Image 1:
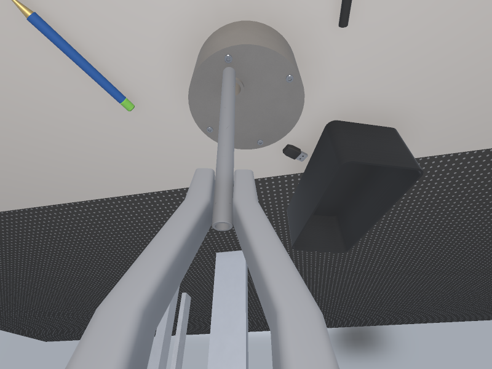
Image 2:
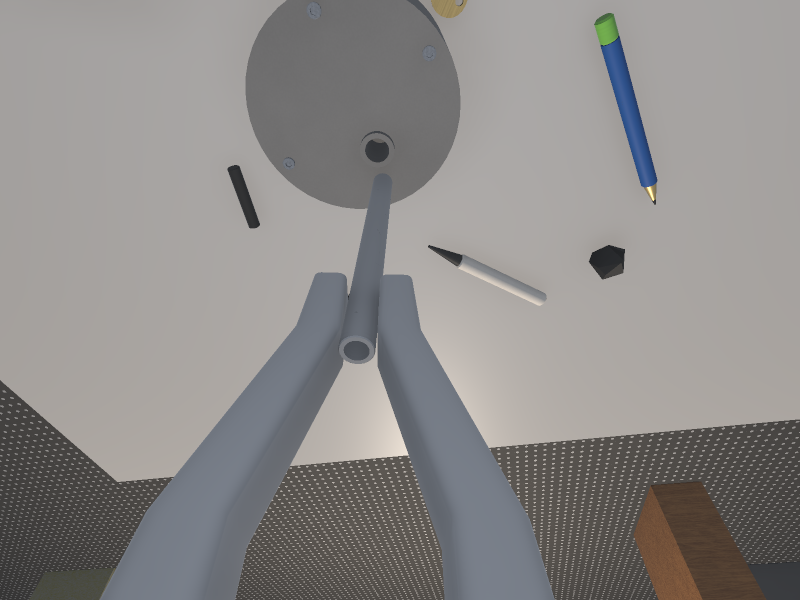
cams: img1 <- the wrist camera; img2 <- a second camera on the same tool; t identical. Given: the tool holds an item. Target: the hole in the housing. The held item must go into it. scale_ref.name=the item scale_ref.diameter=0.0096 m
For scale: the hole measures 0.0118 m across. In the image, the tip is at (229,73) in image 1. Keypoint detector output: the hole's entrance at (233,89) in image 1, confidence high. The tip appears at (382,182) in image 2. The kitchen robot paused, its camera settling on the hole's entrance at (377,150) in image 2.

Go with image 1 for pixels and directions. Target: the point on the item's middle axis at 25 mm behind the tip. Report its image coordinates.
(228,92)
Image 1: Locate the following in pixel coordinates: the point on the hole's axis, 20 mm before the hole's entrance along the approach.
(232,102)
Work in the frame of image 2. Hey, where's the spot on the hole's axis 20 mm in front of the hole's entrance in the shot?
(374,166)
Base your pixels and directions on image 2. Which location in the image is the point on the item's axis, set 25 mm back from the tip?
(379,201)
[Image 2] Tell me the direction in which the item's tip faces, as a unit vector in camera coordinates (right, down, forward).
[0.02, -0.56, 0.83]
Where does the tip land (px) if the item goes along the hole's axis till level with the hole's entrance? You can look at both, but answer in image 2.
(383,179)
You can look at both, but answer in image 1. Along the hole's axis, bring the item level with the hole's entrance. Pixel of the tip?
(229,70)
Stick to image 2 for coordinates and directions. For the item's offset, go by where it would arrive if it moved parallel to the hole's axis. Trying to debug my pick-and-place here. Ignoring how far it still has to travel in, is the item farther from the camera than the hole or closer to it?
Farther
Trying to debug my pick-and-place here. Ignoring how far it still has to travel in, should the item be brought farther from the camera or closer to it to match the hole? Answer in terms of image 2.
Closer
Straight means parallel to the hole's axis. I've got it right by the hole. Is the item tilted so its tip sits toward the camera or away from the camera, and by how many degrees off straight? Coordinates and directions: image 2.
Tip away from the camera, 5°
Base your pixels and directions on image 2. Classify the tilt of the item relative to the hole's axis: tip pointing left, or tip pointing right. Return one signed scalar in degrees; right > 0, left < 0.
1
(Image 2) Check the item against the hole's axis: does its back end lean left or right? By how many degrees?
1 deg left
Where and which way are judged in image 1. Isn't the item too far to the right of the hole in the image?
No
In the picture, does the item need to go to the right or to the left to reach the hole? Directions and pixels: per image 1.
It needs to go to the right.
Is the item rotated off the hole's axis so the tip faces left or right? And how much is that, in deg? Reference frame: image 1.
1 deg left
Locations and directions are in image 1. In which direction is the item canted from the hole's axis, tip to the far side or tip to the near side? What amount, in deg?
5 deg to the near side
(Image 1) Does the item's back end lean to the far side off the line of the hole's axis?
Yes
